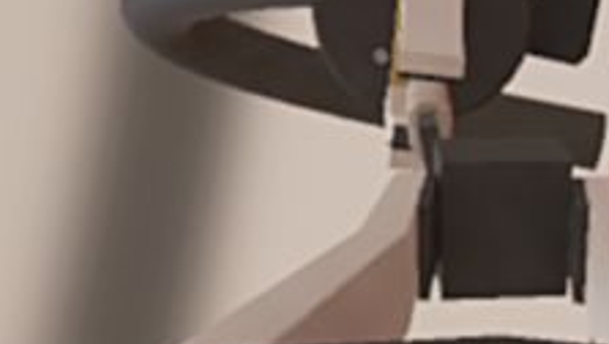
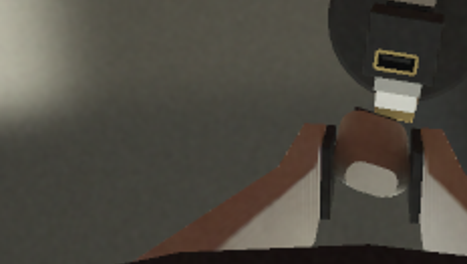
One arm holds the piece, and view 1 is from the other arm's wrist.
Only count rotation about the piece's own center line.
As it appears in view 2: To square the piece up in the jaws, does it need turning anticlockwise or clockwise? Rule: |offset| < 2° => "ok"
Anticlockwise
